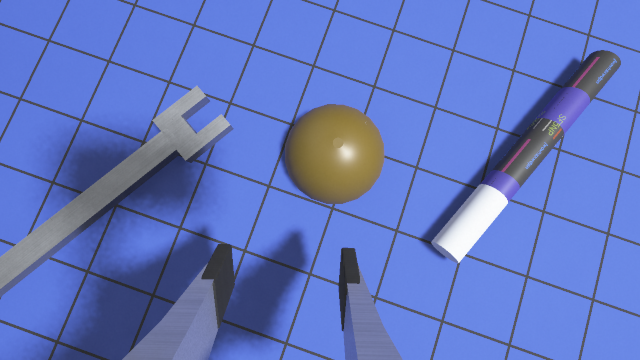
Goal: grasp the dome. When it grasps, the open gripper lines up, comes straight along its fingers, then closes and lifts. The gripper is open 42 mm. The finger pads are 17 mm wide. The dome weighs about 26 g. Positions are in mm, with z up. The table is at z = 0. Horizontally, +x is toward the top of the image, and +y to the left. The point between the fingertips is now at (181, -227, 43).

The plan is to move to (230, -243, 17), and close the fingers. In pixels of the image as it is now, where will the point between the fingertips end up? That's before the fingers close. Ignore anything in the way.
(324, 158)

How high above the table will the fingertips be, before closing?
17 mm

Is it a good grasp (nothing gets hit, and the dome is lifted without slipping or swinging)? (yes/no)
no

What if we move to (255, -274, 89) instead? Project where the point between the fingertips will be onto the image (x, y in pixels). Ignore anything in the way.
(438, 26)

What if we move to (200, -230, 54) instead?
(292, 219)

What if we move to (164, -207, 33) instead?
(241, 305)

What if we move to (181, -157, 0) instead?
(160, 255)

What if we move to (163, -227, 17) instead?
(290, 298)

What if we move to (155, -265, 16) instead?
(370, 314)
